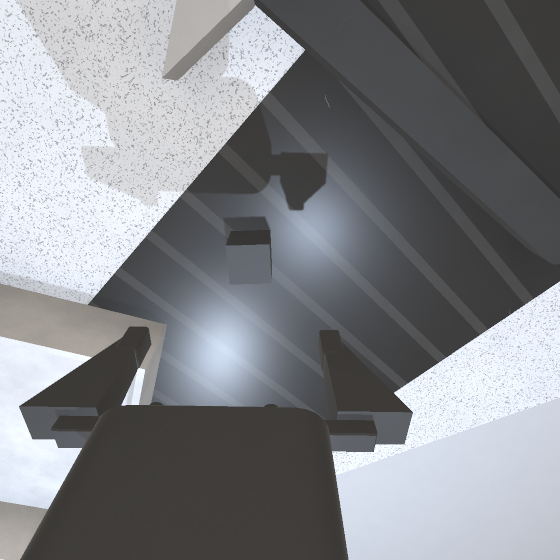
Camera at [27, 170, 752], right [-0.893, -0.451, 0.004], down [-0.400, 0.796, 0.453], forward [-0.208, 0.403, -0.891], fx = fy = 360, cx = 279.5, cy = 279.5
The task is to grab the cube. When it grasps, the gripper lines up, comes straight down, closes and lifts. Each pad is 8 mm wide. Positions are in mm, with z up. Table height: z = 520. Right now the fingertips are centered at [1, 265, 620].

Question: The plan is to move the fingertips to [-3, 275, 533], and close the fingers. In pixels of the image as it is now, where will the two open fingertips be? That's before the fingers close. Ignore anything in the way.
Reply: [192, 272] and [303, 275]

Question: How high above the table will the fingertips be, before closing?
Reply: 13 mm

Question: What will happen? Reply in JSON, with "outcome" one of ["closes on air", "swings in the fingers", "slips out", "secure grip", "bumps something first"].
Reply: {"outcome": "secure grip"}
